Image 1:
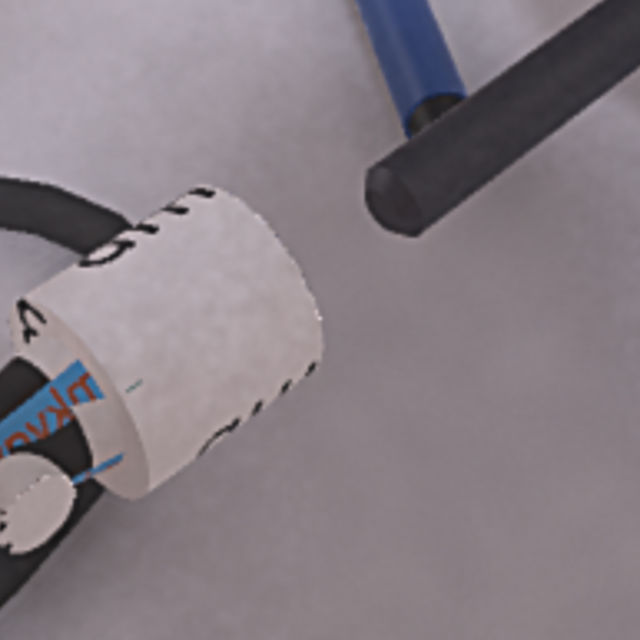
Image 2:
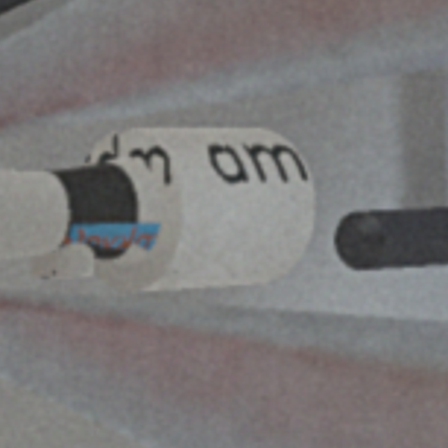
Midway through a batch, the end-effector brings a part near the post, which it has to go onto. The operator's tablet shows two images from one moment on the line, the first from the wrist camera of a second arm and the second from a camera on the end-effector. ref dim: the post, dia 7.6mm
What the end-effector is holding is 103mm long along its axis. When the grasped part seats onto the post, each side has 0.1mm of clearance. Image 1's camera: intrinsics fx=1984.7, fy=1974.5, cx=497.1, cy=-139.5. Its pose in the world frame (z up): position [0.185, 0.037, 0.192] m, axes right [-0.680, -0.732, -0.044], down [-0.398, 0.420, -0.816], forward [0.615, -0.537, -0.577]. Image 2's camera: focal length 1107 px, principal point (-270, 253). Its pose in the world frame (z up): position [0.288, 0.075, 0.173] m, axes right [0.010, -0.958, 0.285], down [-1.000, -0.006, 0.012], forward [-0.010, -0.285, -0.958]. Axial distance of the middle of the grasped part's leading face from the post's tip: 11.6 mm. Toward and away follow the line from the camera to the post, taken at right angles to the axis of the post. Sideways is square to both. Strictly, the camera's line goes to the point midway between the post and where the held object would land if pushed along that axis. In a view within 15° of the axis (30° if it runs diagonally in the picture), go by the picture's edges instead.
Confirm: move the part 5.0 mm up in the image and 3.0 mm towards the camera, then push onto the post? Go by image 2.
No. That move goes the wrong way. Tilt the part's back end 2° away from the camera, pivoting on its leading end. Shift the part 5.0 mm down in the image and 3.0 mm towards the camera. Then push it straight on.
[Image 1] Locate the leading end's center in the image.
(252, 279)
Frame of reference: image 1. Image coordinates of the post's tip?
(382, 210)
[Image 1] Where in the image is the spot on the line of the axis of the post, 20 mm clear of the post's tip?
(209, 338)
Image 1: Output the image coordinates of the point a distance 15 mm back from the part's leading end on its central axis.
(115, 373)
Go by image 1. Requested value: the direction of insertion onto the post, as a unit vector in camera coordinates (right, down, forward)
[0.69, -0.44, 0.57]
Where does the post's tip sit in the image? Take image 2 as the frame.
(349, 241)
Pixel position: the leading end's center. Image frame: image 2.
(252, 206)
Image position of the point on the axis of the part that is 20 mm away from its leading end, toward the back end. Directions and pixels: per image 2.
(117, 210)
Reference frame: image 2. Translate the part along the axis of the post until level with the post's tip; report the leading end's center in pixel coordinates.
(327, 203)
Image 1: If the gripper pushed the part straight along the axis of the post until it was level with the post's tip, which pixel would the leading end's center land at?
(348, 209)
